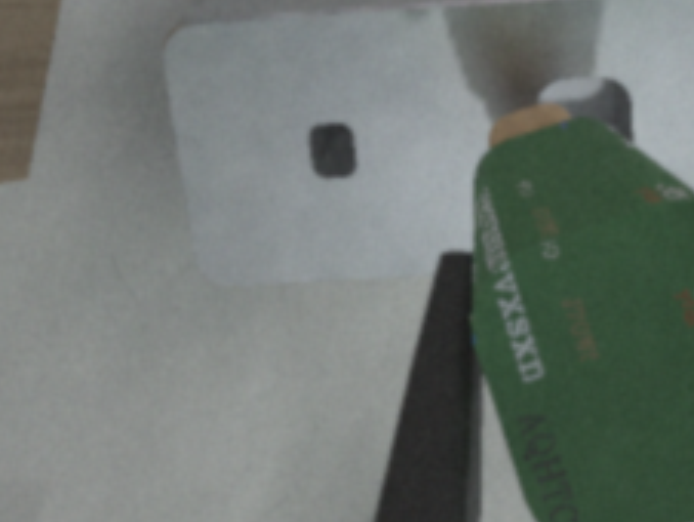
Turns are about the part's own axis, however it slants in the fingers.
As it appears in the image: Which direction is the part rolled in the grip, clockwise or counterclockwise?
Counterclockwise
